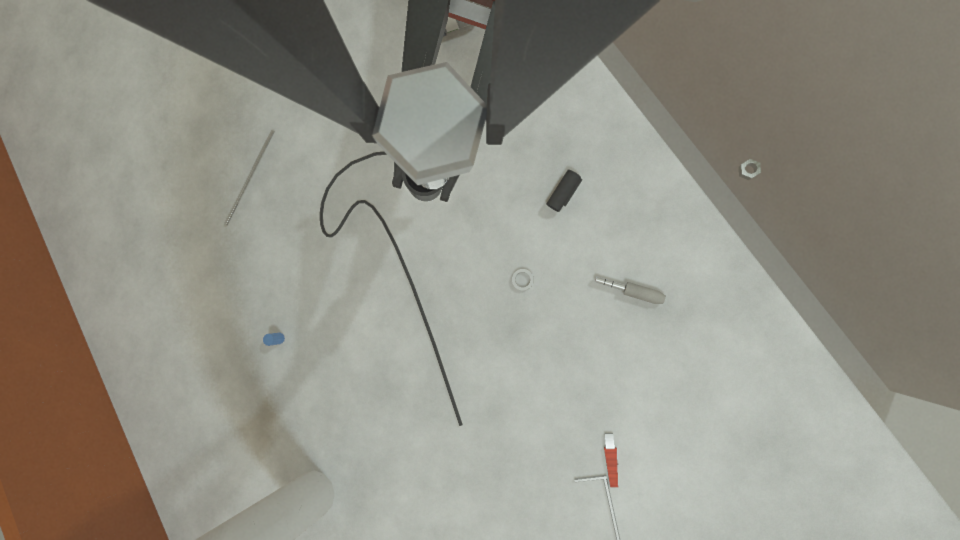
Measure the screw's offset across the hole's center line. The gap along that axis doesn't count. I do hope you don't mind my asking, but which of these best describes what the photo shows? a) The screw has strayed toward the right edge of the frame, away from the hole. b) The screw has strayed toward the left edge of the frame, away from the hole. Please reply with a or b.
a

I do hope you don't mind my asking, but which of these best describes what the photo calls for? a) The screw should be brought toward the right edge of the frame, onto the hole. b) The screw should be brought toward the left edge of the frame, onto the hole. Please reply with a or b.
b
